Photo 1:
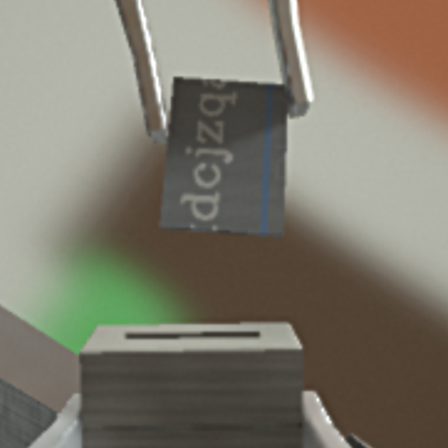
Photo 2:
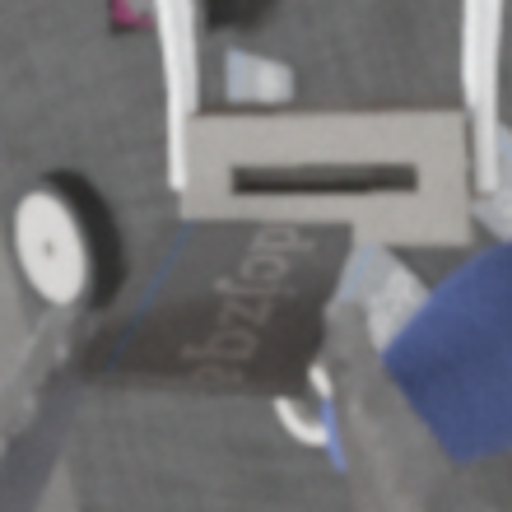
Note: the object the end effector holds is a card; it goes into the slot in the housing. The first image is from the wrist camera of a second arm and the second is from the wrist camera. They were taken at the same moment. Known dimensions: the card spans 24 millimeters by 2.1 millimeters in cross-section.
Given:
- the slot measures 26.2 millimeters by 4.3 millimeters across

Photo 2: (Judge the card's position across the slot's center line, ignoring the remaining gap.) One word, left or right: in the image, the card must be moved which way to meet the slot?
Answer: right
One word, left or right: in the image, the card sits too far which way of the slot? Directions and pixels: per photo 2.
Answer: left
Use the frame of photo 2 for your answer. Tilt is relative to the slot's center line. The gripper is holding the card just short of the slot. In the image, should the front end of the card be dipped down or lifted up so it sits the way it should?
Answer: down
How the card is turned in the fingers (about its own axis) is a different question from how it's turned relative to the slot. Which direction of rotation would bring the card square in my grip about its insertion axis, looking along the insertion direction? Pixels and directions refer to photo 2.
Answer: Clockwise
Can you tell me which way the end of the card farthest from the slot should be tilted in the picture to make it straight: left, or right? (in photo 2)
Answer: Right
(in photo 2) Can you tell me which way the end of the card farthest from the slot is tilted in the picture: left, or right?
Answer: Left
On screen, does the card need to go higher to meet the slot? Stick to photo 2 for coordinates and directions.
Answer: Yes
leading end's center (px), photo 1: (221, 232)
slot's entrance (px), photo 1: (191, 335)
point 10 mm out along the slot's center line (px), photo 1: (190, 283)
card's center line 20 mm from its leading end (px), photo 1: (227, 136)
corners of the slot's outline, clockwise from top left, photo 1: (125, 333), (259, 331), (261, 337), (122, 339)
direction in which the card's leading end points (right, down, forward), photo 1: [-0.07, 0.96, -0.28]
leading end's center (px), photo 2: (257, 226)
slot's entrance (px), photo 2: (322, 179)
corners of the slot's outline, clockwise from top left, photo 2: (229, 164), (417, 162), (418, 193), (230, 195)
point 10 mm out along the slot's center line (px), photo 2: (313, 191)
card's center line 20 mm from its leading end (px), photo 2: (215, 317)
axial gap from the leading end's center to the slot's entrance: 19.4 mm
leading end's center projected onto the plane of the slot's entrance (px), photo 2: (280, 199)
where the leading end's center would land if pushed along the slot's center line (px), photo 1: (222, 331)
